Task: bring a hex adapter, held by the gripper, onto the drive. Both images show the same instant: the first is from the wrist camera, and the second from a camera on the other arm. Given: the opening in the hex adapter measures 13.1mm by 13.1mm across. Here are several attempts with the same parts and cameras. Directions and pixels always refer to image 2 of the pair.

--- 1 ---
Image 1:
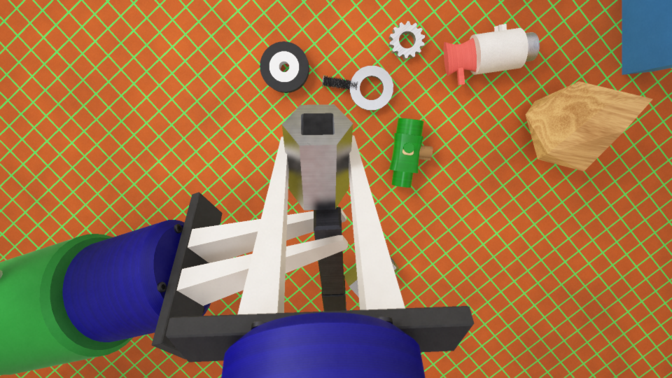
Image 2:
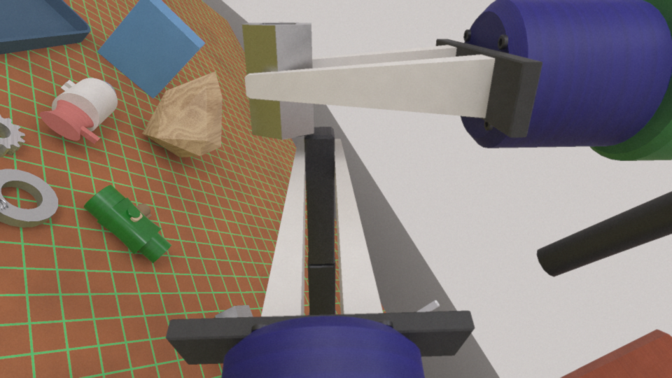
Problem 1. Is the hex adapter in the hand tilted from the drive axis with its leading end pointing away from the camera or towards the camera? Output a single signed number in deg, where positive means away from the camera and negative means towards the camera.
-3.0
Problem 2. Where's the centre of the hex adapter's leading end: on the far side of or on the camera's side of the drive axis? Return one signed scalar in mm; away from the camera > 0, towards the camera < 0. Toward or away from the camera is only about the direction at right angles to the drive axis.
-2.8
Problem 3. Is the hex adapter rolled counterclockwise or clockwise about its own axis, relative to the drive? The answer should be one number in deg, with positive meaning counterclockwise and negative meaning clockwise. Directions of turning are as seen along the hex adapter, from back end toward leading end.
0.9
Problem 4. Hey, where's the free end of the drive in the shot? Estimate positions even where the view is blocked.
[319, 130]
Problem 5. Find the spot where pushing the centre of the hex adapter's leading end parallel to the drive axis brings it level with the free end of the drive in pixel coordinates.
[284, 134]

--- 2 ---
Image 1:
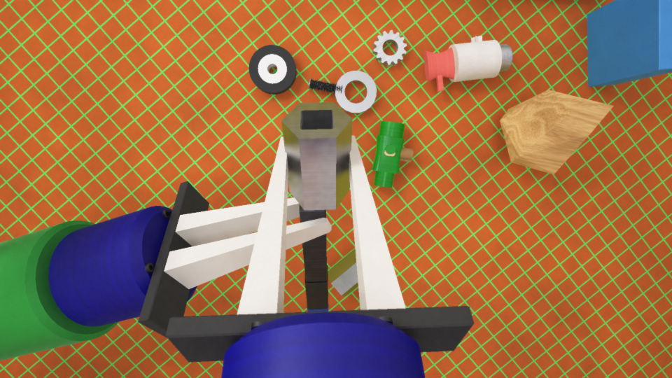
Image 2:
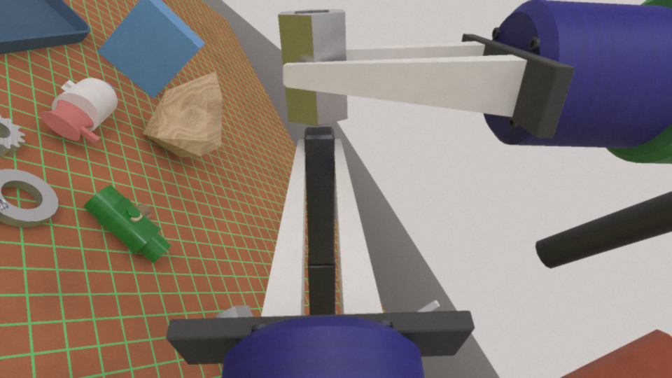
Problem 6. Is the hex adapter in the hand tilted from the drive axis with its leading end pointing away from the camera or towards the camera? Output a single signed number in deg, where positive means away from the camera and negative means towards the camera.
0.3
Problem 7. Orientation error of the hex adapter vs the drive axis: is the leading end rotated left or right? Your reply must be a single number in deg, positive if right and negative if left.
2.3
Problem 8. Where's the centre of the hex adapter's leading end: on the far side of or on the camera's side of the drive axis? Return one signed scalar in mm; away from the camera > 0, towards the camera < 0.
3.6
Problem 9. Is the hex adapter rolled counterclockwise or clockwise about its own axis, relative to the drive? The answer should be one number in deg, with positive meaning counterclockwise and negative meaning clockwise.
0.0
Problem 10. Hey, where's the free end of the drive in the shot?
[319, 130]
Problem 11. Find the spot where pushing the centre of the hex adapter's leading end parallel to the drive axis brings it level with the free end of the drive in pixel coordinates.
[318, 128]

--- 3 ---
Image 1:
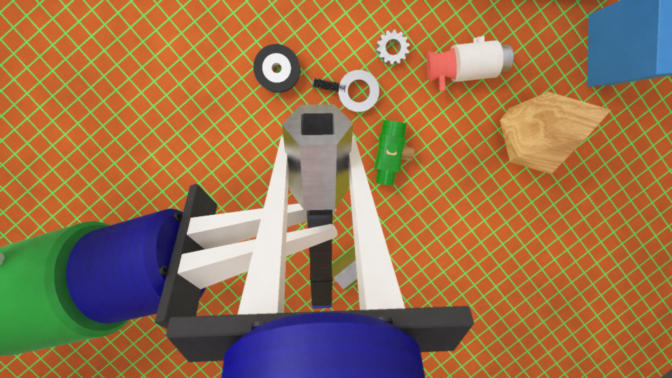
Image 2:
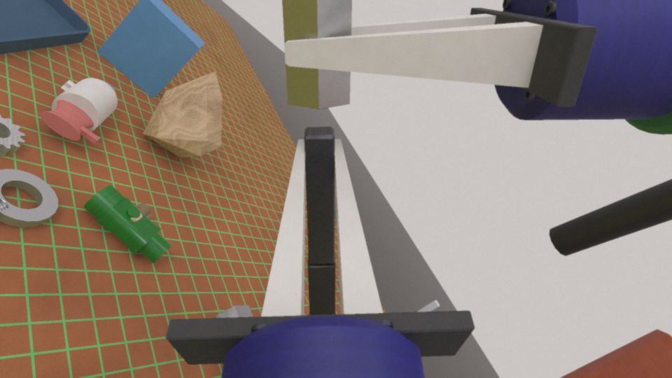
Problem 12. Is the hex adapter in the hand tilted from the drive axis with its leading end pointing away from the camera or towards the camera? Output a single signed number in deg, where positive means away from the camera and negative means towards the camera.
0.0
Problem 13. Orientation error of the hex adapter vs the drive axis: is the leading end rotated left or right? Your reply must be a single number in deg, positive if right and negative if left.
0.0
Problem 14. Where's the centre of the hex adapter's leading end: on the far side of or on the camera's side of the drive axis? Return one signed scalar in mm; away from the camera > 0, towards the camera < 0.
0.0
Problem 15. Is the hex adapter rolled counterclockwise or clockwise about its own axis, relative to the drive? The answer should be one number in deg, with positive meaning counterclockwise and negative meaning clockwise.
0.0
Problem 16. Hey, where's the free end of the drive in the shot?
[319, 130]
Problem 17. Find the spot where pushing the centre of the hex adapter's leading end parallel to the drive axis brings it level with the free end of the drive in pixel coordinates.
[319, 130]

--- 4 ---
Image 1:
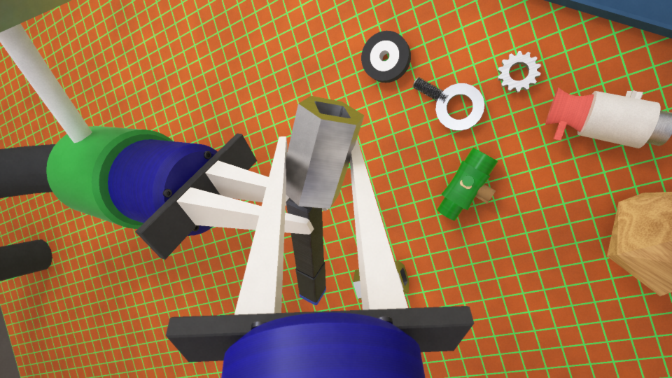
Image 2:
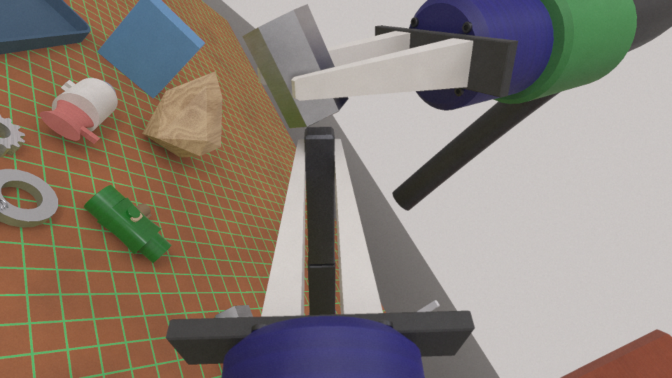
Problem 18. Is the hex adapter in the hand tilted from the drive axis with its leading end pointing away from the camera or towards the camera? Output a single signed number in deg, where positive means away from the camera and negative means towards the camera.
-4.0
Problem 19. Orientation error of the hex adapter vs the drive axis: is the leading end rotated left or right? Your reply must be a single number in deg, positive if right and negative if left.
24.2
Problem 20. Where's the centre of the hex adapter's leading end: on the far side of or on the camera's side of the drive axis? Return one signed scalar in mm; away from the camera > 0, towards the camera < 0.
3.8
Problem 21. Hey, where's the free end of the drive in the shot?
[319, 130]
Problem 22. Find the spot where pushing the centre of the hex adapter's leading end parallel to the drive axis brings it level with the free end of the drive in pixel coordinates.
[319, 127]

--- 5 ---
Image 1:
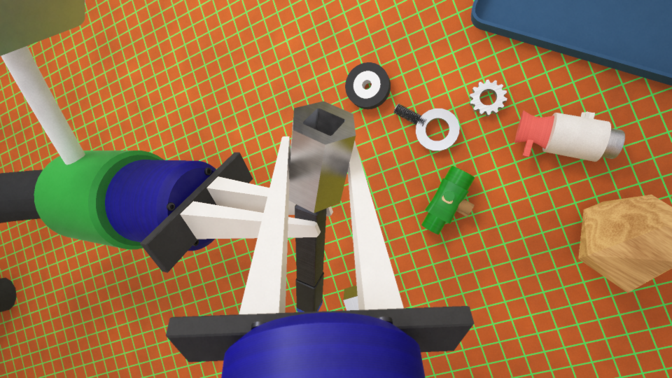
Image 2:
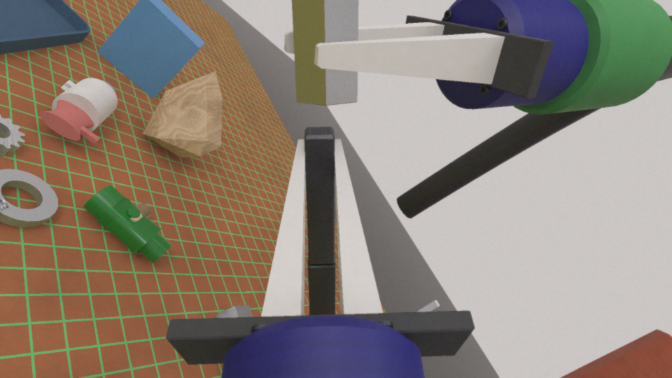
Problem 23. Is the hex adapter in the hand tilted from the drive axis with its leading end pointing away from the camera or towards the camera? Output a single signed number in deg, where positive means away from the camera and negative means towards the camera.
-5.5
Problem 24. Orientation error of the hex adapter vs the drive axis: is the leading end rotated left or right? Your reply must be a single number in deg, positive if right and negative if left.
0.6
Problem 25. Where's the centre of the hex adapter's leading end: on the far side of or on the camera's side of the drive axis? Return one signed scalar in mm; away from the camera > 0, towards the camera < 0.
3.1
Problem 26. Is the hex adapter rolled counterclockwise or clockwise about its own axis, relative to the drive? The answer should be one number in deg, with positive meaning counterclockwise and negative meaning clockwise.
-3.0
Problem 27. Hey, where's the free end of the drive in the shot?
[319, 130]
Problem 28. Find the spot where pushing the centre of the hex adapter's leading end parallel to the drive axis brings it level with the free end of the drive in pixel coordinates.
[327, 128]

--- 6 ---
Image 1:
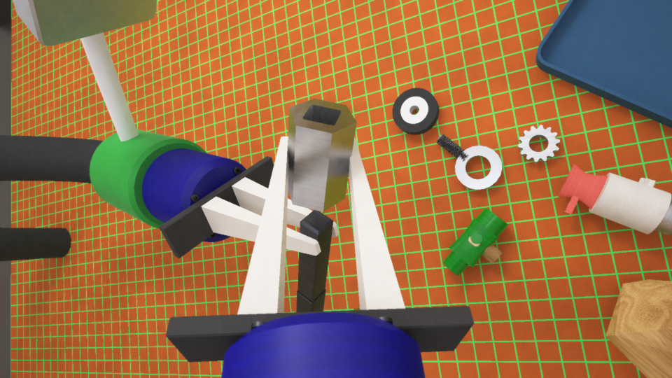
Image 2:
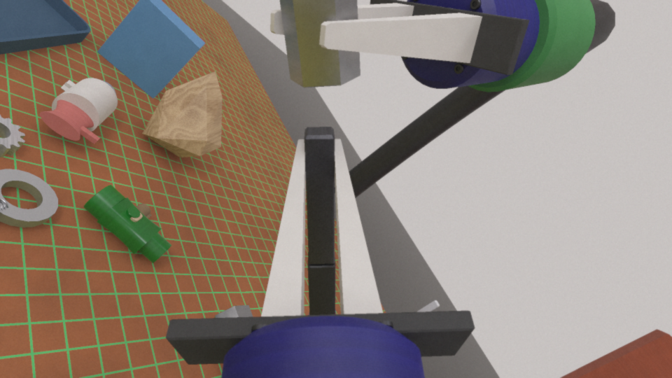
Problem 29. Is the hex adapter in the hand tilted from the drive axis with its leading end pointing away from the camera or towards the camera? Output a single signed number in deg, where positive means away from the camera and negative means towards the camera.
2.4
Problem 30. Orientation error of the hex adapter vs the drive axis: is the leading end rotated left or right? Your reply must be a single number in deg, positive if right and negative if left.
4.7
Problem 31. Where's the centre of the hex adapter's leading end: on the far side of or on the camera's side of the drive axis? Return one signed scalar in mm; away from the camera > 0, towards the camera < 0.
-0.1
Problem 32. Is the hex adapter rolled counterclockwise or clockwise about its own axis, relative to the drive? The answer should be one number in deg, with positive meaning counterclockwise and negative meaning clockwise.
23.4
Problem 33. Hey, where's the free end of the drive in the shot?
[319, 130]
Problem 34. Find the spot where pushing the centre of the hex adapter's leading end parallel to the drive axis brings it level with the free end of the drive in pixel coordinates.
[325, 130]
